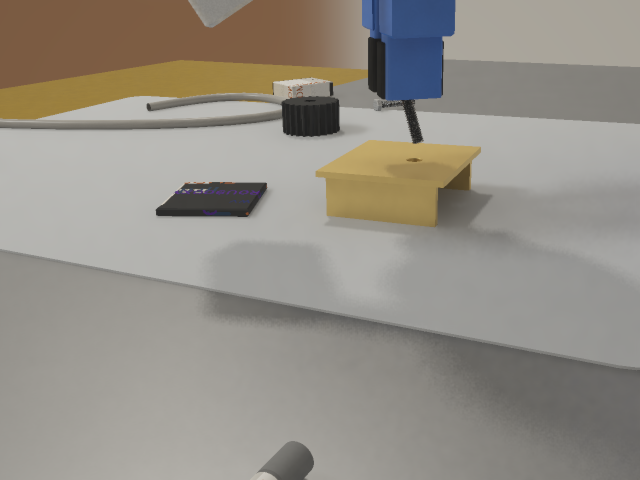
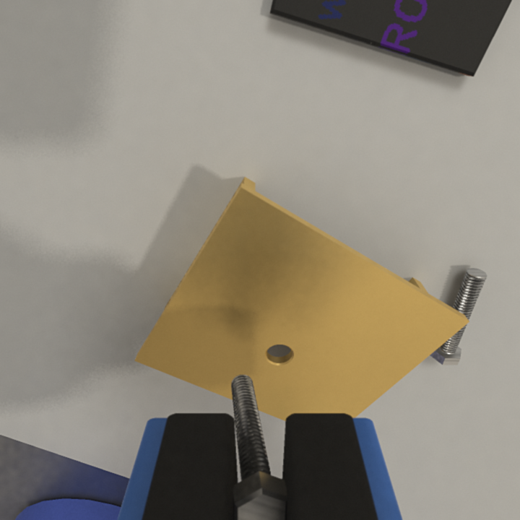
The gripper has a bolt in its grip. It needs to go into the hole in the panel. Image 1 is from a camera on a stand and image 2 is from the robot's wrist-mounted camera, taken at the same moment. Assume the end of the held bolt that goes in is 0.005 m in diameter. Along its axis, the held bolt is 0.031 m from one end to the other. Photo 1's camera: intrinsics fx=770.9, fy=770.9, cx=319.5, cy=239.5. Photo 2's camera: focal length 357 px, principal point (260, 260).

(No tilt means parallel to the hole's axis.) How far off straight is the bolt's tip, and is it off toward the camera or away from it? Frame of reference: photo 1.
5°, toward the camera

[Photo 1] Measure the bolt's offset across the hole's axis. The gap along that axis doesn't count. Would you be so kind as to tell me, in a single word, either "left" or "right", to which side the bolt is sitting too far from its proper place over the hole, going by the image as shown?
right

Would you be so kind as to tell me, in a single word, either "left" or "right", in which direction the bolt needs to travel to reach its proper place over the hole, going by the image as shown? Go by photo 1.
left

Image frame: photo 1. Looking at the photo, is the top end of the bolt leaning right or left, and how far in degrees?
Left, 15°

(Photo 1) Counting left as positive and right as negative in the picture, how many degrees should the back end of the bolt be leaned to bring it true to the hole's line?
-15°

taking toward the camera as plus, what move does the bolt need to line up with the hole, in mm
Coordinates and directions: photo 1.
-8.8 mm

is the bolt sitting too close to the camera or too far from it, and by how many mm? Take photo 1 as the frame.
too close to the camera, 8.8 mm
